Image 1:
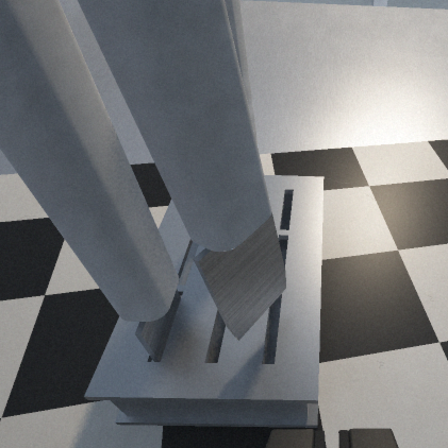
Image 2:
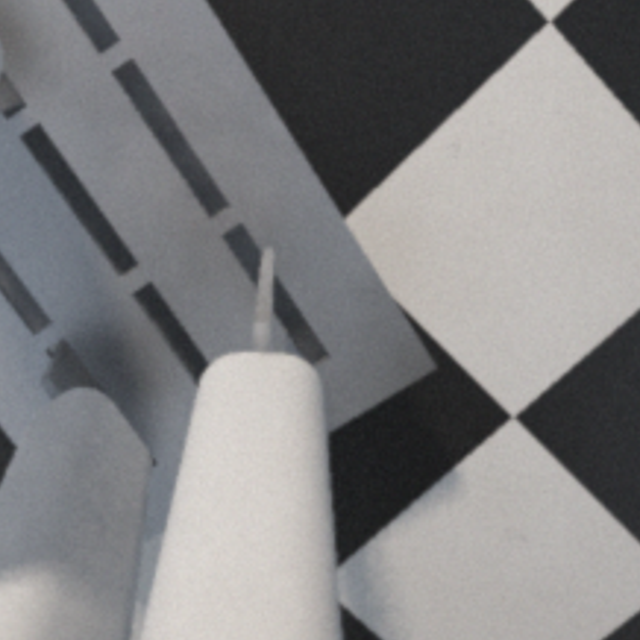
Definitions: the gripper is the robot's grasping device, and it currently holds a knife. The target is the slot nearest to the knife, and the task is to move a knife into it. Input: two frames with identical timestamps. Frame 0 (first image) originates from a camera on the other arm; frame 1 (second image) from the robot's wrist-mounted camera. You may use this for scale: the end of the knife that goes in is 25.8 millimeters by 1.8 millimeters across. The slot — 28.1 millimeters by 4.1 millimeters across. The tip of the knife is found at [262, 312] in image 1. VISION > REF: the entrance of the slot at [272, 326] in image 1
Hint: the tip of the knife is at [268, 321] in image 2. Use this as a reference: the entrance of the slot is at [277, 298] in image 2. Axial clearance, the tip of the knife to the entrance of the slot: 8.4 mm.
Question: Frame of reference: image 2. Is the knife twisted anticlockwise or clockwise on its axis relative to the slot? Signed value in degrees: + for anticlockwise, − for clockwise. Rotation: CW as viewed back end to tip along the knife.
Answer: -33

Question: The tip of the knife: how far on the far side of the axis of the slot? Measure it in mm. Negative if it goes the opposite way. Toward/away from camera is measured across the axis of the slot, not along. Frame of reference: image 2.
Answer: 1

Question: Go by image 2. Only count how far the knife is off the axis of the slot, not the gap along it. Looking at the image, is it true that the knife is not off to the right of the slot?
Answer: Yes

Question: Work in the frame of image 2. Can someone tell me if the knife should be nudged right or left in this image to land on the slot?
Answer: It should be nudged right.

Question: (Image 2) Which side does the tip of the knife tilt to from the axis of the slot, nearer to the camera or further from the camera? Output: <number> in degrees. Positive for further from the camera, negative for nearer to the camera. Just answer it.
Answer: -1

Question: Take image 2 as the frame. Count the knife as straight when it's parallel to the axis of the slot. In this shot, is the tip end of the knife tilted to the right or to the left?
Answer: It's tilted to the right.
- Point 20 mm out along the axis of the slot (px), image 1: [267, 290]
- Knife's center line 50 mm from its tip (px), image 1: [218, 182]
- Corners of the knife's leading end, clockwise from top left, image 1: [284, 287], [286, 288], [239, 340], [237, 339]
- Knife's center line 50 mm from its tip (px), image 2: [257, 475]
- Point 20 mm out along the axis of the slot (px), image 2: [286, 335]
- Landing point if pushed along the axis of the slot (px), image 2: [265, 306]
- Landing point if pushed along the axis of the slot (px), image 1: [265, 326]

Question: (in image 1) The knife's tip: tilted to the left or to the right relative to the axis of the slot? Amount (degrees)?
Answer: Right, 5°

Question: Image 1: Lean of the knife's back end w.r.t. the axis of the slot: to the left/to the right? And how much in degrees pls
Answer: Left, 5°

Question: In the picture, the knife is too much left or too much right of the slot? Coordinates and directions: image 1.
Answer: Too much left

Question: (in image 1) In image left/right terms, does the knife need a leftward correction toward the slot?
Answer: No
